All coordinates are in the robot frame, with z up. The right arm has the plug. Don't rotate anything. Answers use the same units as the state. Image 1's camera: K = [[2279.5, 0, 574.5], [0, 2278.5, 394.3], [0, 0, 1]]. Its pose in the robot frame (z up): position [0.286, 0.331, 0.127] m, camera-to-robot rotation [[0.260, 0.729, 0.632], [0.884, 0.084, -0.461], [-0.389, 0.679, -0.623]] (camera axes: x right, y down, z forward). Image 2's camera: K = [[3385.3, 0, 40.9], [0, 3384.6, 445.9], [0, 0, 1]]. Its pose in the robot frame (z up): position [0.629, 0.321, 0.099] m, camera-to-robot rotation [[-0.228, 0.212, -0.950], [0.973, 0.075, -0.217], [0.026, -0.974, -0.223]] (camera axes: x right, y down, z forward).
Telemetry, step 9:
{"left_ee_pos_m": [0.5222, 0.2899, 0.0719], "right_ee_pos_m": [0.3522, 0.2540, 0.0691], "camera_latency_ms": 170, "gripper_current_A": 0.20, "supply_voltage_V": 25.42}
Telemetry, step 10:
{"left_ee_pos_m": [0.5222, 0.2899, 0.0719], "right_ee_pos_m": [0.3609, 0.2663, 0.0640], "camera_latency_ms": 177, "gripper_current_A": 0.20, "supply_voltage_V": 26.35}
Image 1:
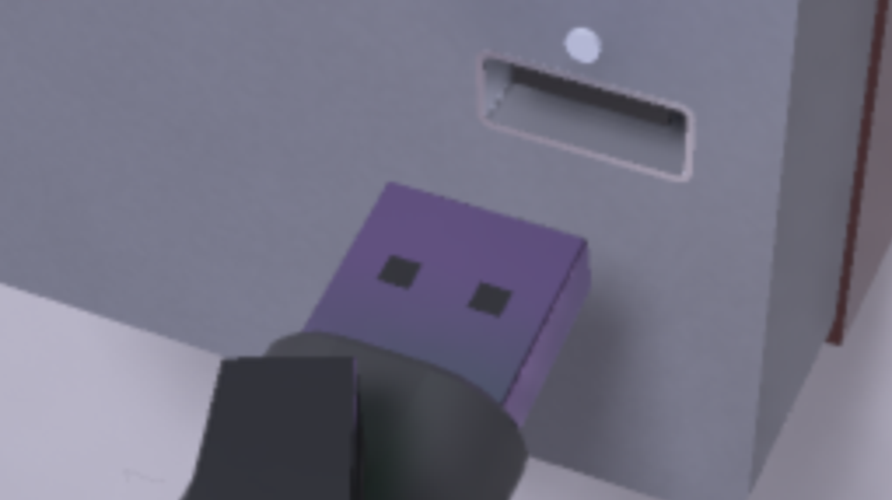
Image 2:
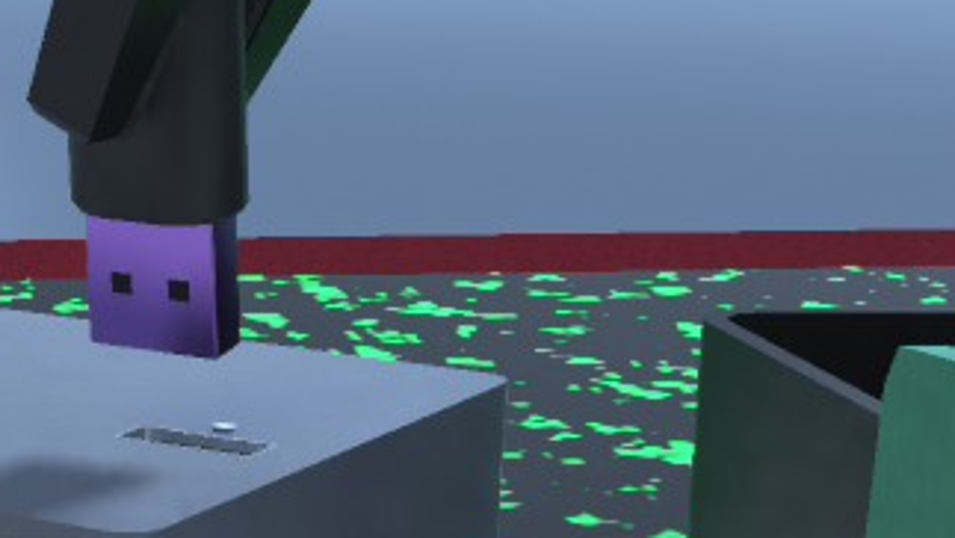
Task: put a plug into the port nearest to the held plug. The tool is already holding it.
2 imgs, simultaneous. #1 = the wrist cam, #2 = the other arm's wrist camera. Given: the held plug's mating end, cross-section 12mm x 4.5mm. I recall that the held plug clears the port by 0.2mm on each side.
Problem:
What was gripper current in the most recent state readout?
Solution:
0.20 A

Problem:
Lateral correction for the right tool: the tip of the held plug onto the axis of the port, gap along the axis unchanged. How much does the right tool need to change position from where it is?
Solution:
[-0.0017, 0.0026, 0.0000]
